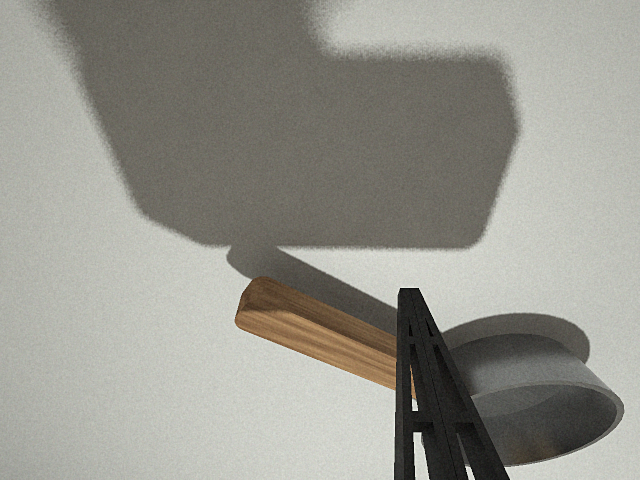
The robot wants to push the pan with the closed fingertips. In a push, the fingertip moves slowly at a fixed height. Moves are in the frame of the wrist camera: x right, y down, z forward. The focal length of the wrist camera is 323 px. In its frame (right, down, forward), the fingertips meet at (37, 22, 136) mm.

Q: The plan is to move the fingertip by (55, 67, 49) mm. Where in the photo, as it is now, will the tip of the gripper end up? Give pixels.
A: (481, 394)

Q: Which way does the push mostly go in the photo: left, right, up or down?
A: down

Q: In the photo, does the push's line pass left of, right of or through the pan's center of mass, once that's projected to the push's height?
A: Through it

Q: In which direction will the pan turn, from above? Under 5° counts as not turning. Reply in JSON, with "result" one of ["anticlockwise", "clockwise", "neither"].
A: {"result": "neither"}

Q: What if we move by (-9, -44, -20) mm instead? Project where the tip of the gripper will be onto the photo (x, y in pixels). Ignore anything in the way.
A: (399, 177)
